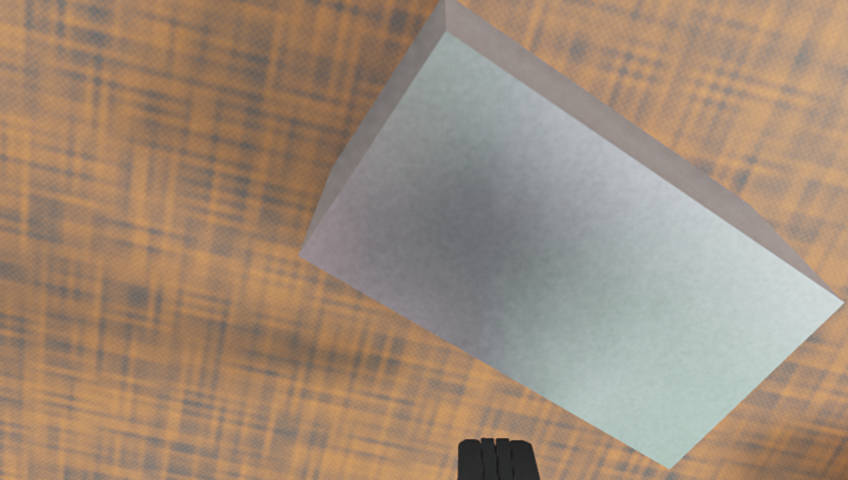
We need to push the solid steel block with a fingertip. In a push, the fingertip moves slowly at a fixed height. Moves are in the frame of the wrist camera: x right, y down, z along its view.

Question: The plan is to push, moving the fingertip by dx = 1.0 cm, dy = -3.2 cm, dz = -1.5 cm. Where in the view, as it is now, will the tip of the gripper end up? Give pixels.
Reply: (573, 265)

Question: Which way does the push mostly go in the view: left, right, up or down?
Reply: up

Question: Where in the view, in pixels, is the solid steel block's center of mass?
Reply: (555, 226)

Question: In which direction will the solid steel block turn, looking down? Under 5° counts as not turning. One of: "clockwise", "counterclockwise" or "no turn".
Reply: counterclockwise

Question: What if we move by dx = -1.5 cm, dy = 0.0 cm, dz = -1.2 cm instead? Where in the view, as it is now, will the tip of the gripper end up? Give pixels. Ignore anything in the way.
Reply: (403, 476)
